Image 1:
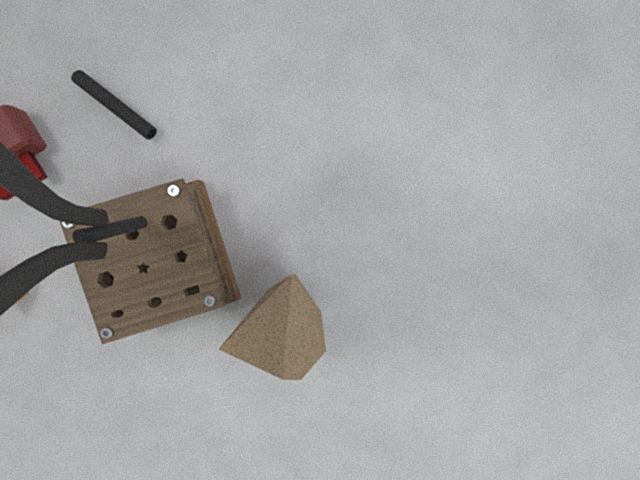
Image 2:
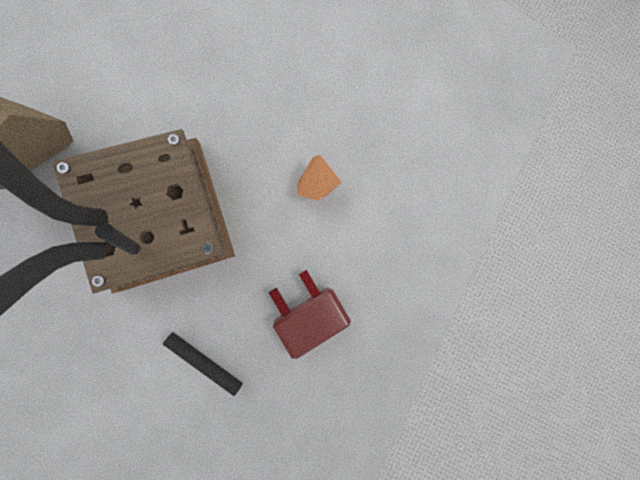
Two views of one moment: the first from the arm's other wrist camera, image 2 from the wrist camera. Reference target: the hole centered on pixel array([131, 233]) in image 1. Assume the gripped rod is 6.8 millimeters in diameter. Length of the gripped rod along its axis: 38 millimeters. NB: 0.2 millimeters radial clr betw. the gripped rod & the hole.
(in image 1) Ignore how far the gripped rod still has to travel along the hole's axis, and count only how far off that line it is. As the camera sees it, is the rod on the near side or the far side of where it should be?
the near side

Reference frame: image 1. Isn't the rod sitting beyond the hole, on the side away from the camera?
No

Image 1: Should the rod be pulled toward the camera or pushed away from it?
pushed

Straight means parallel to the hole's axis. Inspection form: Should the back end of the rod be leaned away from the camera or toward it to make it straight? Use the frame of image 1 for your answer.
The back end should be leaned 9° toward the camera.

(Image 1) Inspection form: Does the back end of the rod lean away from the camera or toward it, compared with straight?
The back end leans 9° away from the camera.

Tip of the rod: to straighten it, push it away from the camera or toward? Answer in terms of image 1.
Away

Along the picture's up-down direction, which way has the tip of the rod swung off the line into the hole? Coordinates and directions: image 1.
Upward

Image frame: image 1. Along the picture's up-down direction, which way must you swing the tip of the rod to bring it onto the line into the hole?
Downward

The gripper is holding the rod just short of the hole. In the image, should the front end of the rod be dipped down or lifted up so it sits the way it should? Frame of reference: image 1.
down

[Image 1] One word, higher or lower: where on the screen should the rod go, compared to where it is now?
lower
